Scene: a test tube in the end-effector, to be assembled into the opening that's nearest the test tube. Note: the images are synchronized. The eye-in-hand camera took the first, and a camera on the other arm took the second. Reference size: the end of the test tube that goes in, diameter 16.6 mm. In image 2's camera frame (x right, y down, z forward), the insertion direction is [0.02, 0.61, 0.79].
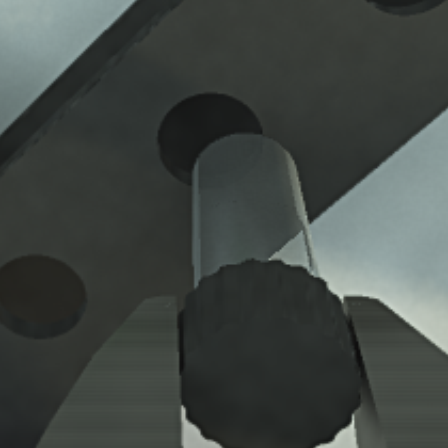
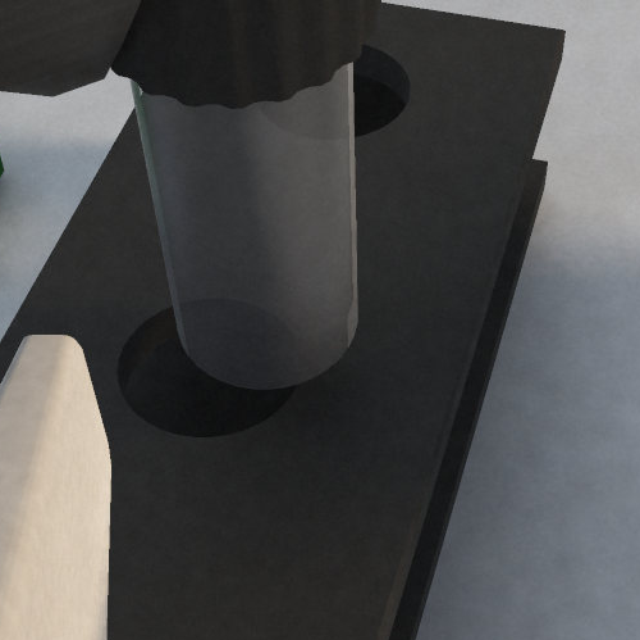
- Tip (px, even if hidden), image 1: (244, 175)
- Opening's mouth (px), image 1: (209, 141)
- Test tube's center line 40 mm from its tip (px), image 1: (264, 353)
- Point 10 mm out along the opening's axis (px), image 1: (214, 170)
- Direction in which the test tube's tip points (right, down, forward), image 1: [0.08, -0.36, 0.93]
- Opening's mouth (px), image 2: (209, 365)
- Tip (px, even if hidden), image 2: (268, 323)
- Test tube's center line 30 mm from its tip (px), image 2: (241, 68)
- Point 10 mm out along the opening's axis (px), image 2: (199, 291)
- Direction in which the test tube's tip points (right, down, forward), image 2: [0.04, 0.55, 0.83]
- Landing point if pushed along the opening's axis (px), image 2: (271, 366)
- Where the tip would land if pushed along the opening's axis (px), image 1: (240, 158)
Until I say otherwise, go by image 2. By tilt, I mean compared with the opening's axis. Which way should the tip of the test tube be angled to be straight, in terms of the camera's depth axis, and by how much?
Toward the camera, 4.0°
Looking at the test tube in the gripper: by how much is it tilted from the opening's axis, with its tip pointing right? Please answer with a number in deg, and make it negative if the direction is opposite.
1.1
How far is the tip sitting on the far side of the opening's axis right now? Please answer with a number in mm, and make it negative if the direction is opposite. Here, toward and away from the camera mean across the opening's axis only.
-1
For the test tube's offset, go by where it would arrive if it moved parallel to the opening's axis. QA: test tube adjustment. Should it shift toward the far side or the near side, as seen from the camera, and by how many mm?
Far side, 1 mm
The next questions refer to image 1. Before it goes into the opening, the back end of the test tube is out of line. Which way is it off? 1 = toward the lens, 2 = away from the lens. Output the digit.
2
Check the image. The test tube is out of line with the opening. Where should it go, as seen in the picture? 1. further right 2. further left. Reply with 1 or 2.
2
